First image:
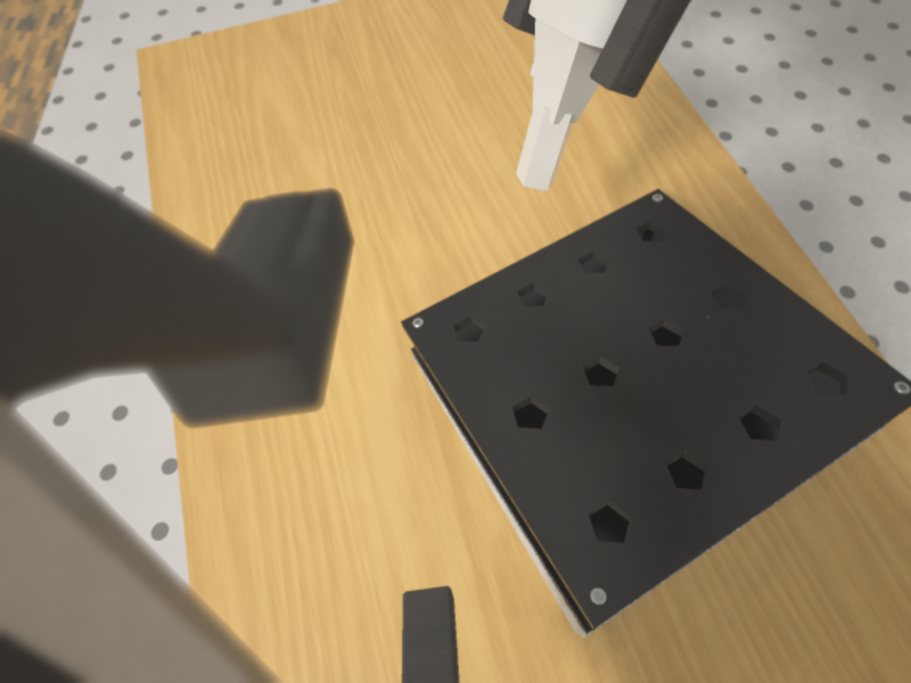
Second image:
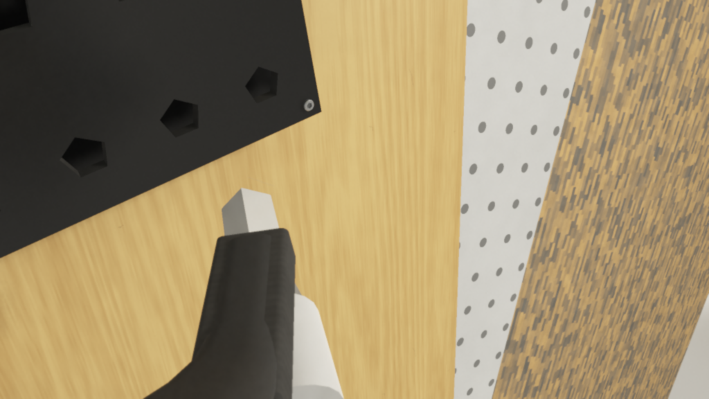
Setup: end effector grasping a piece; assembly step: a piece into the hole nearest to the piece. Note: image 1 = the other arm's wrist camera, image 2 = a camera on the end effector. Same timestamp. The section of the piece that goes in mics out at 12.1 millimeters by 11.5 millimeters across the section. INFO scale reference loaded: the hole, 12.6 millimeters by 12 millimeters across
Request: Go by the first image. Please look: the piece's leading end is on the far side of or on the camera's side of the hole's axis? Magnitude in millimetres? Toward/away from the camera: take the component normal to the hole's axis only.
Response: 4.6 mm to the far side
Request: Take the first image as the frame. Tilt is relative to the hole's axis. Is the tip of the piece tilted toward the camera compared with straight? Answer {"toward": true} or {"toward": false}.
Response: {"toward": true}
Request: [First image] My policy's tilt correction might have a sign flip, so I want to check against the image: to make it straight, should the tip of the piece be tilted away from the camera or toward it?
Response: The tip should be tilted away from the camera.
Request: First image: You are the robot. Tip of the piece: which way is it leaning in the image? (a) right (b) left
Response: b
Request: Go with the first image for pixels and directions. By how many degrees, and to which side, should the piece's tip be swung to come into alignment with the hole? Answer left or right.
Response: 16 degrees, right
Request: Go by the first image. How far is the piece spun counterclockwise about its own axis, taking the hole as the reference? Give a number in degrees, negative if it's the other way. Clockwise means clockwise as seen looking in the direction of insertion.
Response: 1
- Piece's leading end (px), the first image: (534, 181)
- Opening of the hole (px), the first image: (533, 295)
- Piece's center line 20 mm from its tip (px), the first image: (553, 117)
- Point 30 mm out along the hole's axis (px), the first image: (533, 240)
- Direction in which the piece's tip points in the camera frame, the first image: [-0.18, 0.69, 0.70]
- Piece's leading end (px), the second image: (248, 206)
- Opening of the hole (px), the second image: (181, 118)
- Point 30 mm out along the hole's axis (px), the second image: (220, 155)
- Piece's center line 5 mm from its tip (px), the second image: (250, 219)
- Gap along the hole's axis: 50.9 mm
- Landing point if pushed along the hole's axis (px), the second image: (176, 131)
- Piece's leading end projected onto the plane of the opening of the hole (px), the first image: (534, 286)
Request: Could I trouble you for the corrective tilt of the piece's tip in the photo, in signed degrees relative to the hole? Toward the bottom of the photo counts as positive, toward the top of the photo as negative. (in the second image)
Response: +4°
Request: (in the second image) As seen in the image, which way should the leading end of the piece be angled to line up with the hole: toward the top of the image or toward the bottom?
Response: bottom
